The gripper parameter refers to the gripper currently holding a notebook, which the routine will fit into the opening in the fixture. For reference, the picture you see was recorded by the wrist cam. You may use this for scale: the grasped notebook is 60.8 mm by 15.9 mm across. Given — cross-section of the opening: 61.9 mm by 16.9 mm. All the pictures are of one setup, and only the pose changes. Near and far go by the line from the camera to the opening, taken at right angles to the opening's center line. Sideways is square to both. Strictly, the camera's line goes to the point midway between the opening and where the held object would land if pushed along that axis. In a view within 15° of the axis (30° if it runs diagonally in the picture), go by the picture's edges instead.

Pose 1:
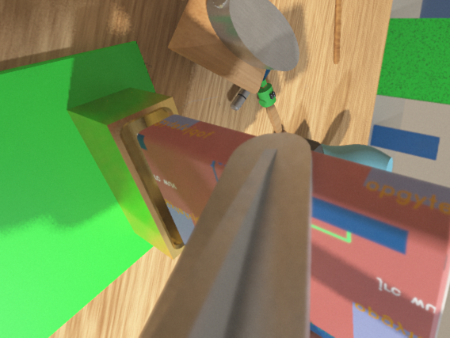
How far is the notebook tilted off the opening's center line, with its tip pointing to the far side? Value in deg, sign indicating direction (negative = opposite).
0

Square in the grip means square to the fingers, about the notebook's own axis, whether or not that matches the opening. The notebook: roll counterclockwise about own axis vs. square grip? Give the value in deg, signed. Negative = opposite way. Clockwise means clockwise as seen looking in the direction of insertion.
0

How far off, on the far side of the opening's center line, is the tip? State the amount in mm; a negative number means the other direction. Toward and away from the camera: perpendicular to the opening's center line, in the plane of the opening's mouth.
0.0
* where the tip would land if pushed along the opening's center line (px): [172, 182]

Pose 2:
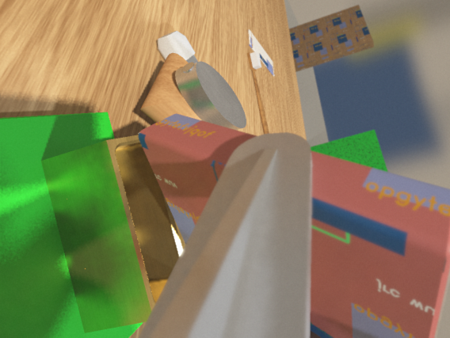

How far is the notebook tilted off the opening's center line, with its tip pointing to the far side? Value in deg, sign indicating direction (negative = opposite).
16

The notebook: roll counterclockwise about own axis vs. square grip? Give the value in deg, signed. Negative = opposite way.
0

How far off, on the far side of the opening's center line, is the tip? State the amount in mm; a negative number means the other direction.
-1.8
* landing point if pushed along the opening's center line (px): [148, 195]

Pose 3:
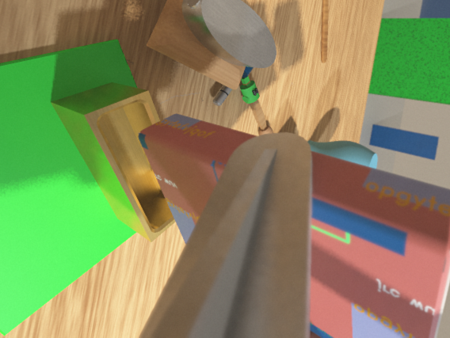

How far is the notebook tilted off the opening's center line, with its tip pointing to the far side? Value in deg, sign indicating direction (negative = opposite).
0

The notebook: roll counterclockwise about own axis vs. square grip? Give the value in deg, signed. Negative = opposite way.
0

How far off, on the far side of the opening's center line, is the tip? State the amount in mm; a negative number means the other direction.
0.0
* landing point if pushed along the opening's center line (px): [149, 170]

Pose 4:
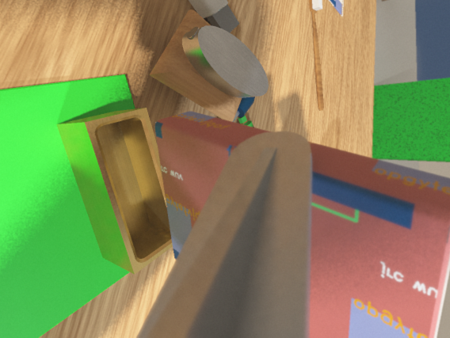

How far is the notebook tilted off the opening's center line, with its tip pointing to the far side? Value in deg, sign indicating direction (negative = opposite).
-7

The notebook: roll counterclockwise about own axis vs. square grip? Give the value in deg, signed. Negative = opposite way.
-12

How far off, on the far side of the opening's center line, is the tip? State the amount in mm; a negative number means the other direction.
1.6
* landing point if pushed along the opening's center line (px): [147, 180]
